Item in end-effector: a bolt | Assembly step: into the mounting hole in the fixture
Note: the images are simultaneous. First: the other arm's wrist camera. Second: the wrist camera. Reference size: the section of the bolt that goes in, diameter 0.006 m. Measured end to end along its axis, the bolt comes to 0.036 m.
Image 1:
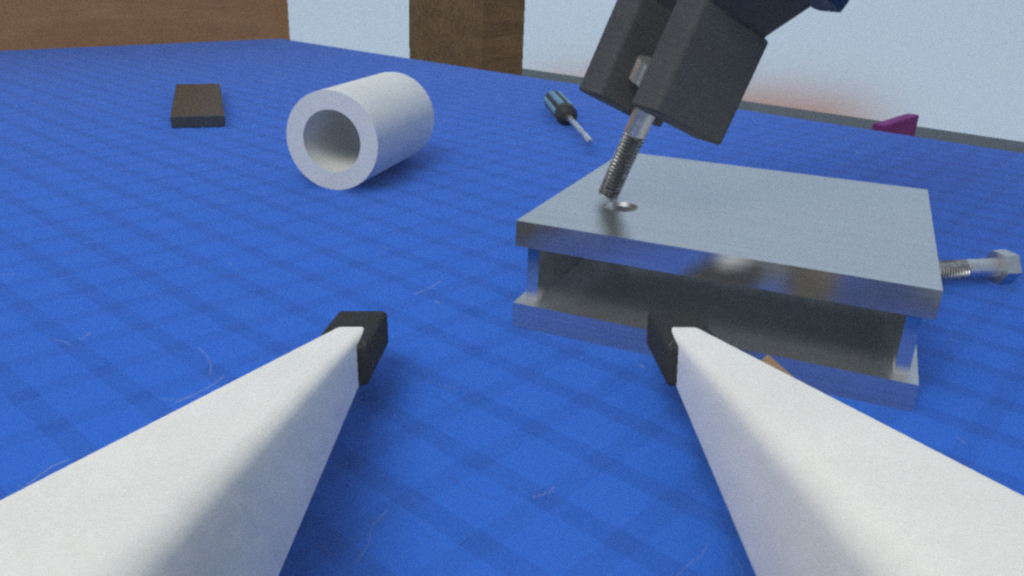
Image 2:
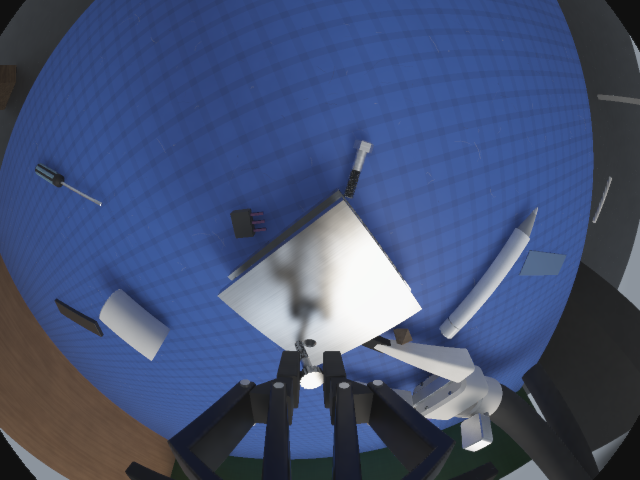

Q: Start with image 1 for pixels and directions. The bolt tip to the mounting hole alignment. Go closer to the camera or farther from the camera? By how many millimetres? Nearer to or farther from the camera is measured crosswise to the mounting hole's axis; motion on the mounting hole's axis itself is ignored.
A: 6.3 mm closer
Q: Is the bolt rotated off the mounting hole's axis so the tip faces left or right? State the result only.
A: left
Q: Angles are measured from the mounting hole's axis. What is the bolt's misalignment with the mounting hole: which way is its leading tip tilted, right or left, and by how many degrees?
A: Left, 18 degrees
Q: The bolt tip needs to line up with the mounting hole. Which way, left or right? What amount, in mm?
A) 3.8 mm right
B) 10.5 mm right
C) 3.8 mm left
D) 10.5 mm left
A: A
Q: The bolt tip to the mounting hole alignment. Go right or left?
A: right
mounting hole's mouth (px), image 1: (621, 206)
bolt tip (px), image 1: (607, 195)
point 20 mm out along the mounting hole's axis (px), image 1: (628, 128)
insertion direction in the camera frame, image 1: [-0.04, 0.93, 0.38]
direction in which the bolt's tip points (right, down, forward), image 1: [-0.33, 0.81, 0.48]
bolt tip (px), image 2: (298, 343)
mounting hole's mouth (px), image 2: (309, 343)
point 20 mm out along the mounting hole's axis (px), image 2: (309, 367)
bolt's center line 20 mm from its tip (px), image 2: (305, 362)
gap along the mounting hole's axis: 1.0 mm
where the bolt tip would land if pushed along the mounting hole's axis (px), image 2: (298, 342)
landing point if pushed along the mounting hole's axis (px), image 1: (607, 199)
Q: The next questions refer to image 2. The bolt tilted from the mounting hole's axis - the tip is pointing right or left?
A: left
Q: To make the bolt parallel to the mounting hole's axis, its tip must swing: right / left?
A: right
